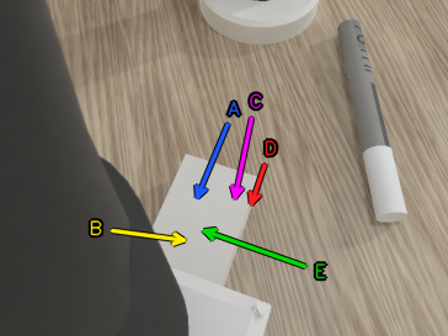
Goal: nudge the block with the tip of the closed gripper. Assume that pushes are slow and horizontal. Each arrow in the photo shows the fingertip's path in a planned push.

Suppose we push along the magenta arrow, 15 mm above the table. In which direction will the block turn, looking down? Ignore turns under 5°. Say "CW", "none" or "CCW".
CW
